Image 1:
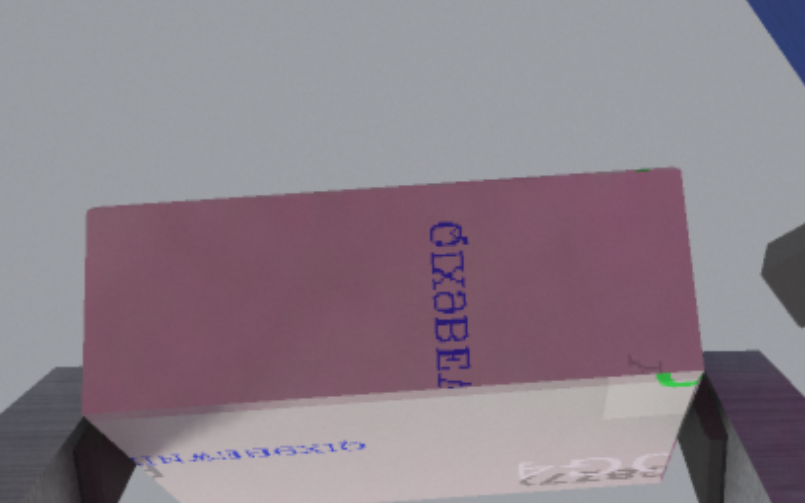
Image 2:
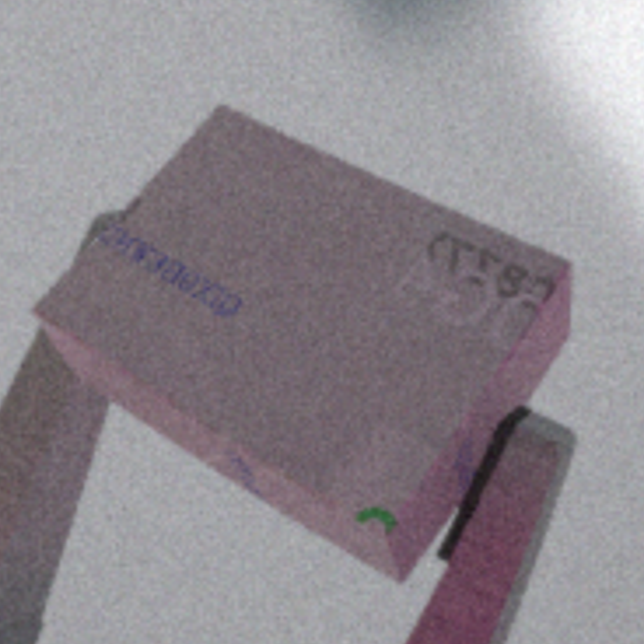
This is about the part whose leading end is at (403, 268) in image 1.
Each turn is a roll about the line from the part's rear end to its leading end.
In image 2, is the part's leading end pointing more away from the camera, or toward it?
Toward
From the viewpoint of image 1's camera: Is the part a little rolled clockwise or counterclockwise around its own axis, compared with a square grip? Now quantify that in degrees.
1.7 degrees counterclockwise
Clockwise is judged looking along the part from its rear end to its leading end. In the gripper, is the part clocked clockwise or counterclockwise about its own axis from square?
Counterclockwise
